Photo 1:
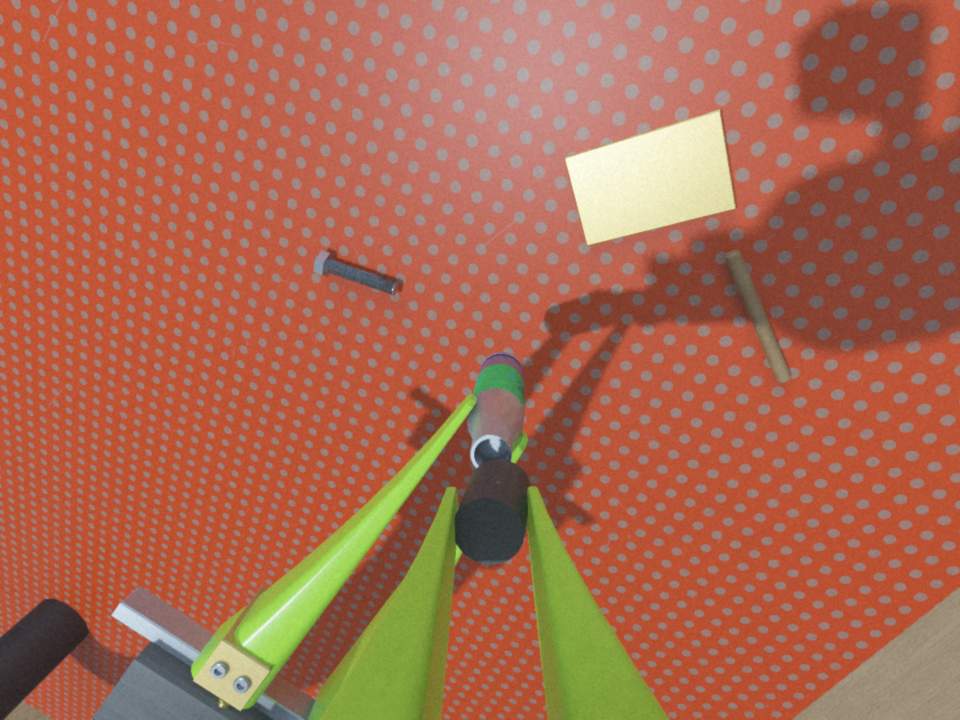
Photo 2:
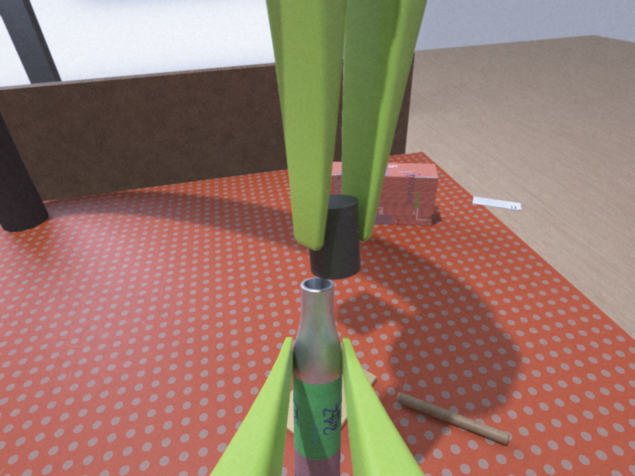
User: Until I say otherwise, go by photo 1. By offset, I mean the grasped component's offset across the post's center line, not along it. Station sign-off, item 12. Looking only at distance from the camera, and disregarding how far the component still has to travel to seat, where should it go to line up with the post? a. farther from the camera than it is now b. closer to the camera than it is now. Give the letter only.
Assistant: b
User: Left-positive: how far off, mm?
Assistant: -3 mm
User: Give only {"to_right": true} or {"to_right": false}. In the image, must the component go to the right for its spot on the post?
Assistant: {"to_right": false}
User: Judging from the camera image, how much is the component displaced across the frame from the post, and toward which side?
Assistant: 3 mm toward the right
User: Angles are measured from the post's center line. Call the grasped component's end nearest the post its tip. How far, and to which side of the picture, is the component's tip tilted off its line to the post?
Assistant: 5° to the right
